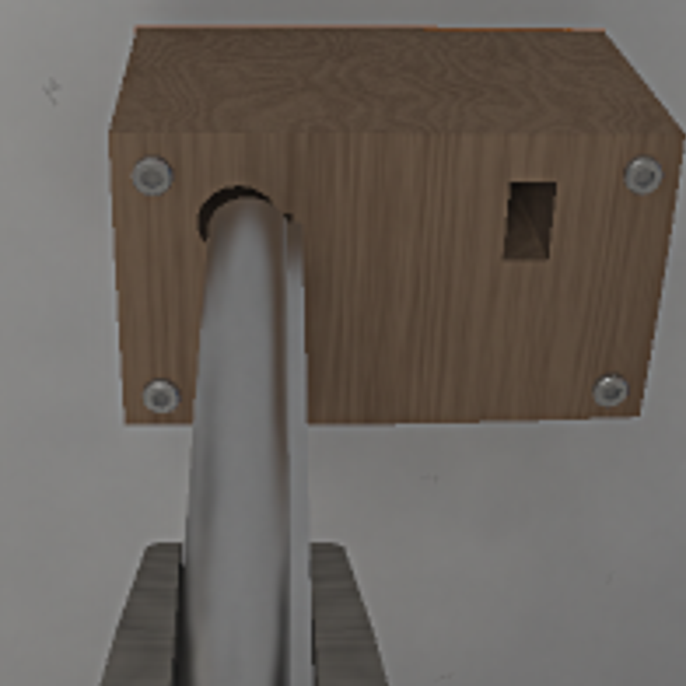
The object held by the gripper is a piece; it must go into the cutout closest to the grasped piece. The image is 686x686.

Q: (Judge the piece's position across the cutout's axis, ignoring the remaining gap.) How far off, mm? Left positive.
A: -1 mm
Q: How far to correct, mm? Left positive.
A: 1 mm
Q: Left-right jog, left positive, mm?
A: 1 mm
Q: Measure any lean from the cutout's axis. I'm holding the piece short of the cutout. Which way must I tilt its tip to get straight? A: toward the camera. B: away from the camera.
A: B
